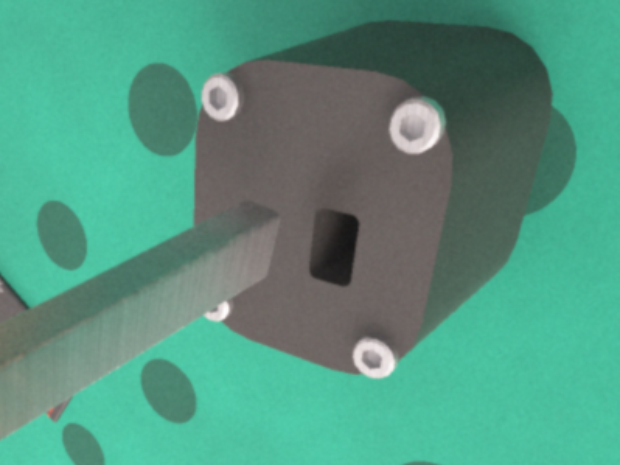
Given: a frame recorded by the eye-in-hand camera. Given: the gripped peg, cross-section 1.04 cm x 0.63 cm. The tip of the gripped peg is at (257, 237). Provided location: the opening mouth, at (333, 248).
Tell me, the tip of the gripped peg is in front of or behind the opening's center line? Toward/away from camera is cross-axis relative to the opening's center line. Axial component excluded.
Behind
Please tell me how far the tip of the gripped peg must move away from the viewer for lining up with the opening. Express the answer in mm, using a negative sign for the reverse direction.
-3.2
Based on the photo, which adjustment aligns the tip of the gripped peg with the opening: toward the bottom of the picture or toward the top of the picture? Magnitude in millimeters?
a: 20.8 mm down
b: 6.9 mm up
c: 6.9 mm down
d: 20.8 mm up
c
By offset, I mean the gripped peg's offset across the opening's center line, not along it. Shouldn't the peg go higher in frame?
No
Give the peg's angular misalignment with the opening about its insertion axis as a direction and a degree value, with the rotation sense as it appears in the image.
clockwise 9 deg
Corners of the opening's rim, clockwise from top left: (315, 206), (360, 216), (350, 289), (307, 276)
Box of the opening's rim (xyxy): [307, 206, 360, 289]
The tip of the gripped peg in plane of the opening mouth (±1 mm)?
No
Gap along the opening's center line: 9.8 mm
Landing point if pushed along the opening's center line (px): (294, 217)
